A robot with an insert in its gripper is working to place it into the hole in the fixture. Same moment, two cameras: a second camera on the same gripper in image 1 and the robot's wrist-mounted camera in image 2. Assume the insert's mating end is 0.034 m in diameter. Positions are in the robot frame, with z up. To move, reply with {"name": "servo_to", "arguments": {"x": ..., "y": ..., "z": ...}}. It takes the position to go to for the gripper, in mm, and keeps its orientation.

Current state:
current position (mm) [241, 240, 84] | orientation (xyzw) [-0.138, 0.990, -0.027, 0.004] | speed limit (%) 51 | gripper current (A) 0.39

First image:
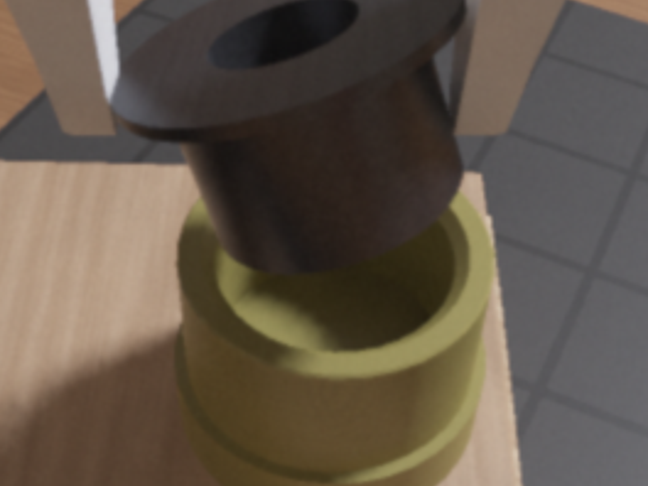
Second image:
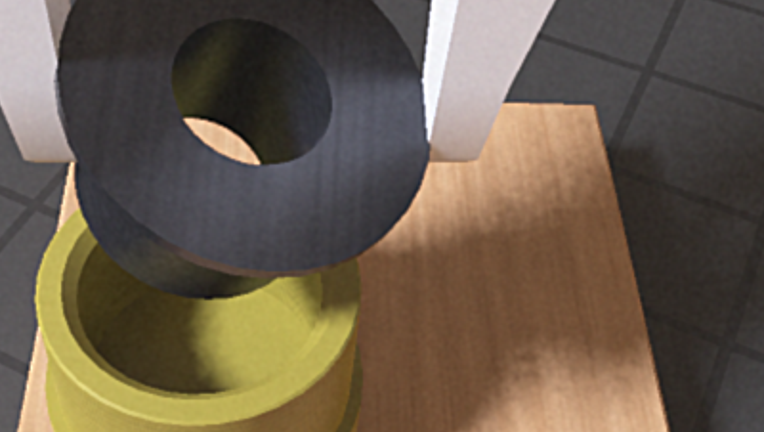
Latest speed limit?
51%
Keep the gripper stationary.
{"name": "servo_to", "arguments": {"x": 241, "y": 240, "z": 84}}
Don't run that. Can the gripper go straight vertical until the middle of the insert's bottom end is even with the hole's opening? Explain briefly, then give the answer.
Now at [241, 240, 84]
Move by [0, 0, -15]
x: 241 + 0 = 241
y: 240 + 0 = 240
z: 84 - 15 = 69
Answer: {"name": "servo_to", "arguments": {"x": 241, "y": 240, "z": 69}}
